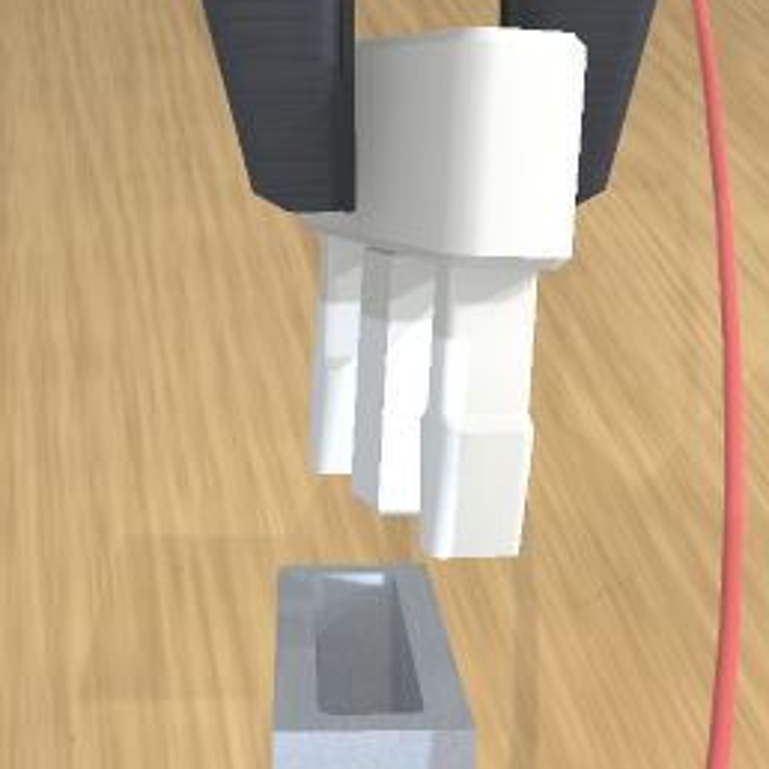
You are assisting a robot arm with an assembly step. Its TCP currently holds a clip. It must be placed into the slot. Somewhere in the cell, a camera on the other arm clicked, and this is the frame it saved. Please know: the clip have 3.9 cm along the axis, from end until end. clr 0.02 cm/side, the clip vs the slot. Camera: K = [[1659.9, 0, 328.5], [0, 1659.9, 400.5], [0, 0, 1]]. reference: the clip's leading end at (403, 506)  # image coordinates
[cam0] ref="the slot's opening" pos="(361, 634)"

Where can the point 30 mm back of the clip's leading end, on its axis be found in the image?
(423, 152)
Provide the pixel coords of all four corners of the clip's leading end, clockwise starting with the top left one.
(308, 466), (379, 465), (521, 555), (433, 558)
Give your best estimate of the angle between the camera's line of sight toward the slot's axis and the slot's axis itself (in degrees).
72.8°
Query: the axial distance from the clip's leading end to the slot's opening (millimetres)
9 mm
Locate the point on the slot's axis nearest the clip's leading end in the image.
(360, 525)
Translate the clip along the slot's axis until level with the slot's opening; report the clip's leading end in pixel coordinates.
(403, 609)
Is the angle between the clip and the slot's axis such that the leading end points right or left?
Left
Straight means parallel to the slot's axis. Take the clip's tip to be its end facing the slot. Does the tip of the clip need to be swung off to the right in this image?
Yes.
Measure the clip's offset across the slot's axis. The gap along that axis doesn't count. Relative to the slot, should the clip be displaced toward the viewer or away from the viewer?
Toward the viewer
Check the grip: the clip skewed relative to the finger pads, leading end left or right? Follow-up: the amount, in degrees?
Left, 3.2°
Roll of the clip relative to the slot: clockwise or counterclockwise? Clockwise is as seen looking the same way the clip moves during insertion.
Counterclockwise
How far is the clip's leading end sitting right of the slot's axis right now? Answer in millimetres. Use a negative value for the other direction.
4
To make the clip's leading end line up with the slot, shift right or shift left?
Left
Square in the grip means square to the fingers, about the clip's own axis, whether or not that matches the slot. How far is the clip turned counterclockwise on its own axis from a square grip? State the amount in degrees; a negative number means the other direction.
15.7
